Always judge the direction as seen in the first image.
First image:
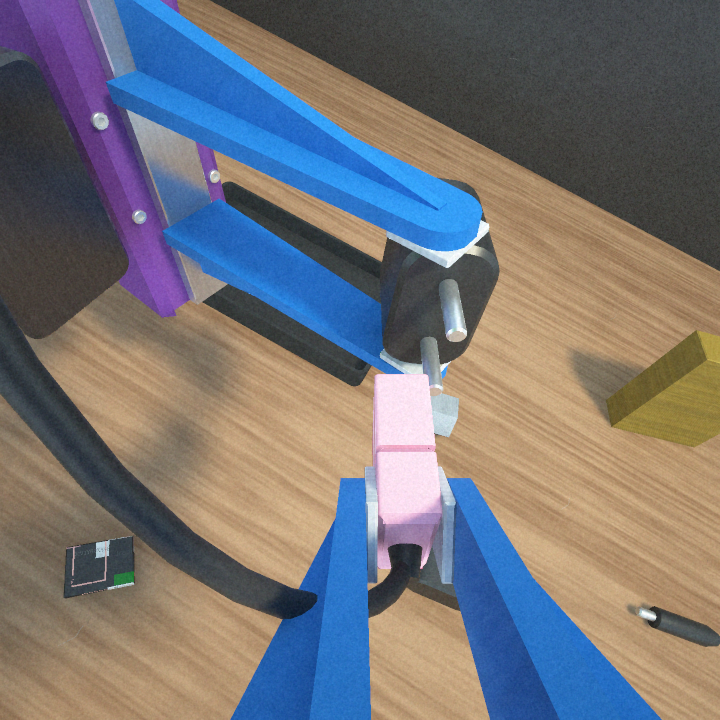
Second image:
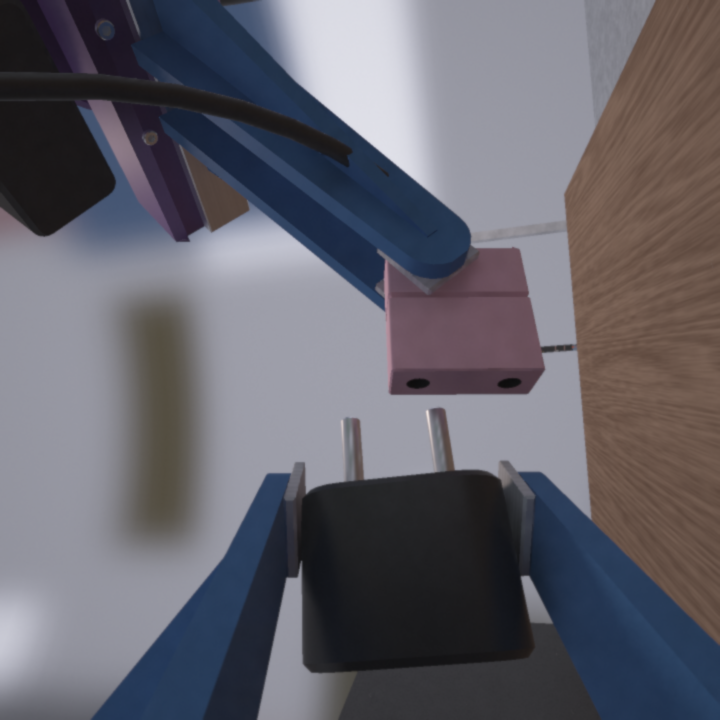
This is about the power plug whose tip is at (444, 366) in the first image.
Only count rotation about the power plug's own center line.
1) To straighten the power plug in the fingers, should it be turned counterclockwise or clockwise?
counterclockwise
